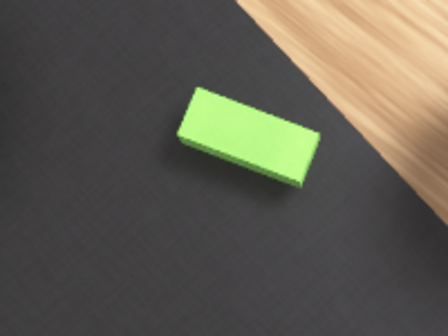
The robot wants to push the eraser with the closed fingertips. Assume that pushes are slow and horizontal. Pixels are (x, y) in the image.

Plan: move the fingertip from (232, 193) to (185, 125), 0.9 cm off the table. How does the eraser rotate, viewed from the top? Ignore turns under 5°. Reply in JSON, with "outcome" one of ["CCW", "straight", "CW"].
{"outcome": "CW"}
